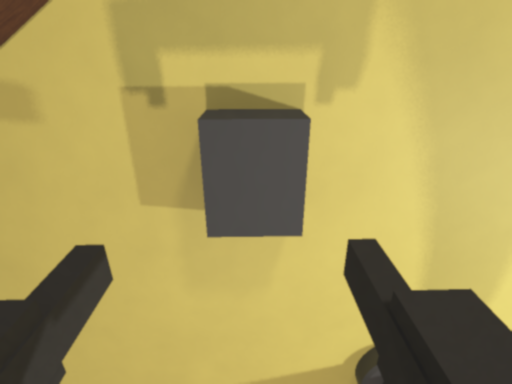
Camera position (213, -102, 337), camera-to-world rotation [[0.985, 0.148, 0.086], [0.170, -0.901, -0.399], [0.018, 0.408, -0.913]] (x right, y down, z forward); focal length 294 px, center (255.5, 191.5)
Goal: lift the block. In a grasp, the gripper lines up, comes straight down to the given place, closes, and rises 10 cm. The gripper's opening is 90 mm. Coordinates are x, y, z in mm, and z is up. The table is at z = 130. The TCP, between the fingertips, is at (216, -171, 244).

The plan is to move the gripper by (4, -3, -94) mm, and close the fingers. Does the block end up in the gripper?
Yes
